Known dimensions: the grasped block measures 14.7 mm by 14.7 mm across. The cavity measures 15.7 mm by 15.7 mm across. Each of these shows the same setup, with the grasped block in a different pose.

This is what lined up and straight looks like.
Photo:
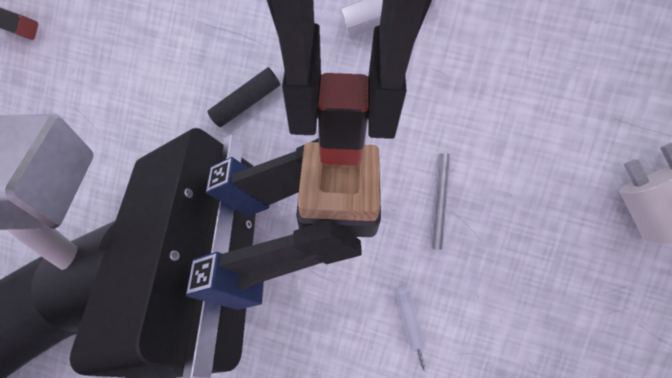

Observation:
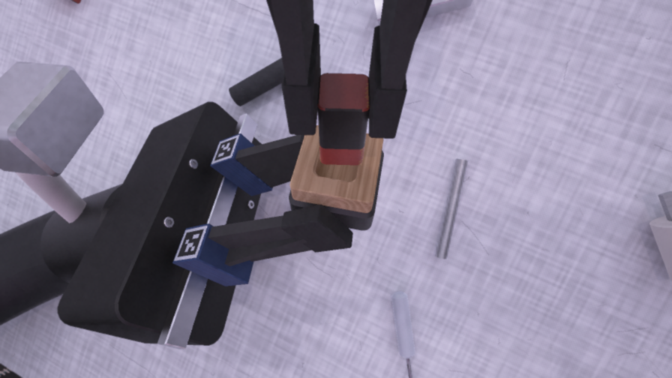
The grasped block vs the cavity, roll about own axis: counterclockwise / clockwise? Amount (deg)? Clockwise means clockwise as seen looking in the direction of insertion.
counterclockwise, 10°
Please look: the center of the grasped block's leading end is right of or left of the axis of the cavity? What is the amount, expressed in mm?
right, 1 mm
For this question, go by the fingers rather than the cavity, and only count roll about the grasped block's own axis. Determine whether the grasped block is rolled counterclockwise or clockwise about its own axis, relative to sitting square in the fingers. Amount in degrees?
counterclockwise, 1°
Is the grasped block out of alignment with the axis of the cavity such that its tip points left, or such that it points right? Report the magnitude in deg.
0°
